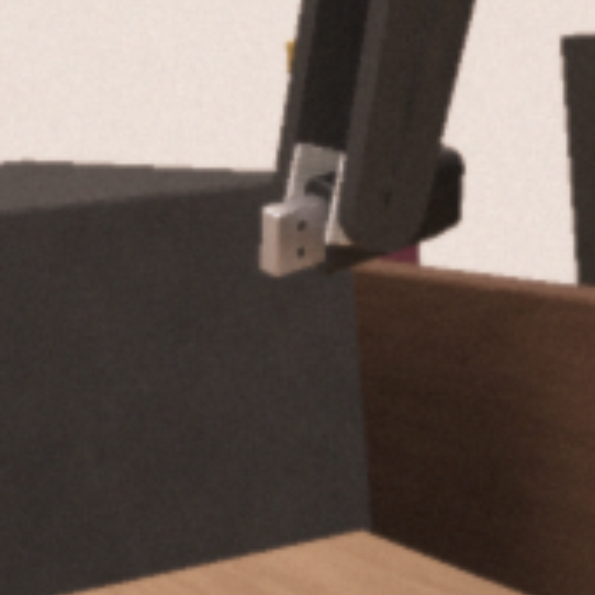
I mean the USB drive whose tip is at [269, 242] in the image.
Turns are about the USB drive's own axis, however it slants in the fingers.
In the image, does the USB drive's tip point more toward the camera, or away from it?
Toward
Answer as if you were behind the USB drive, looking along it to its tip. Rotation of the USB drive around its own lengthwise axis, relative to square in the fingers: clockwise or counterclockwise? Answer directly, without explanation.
Counterclockwise
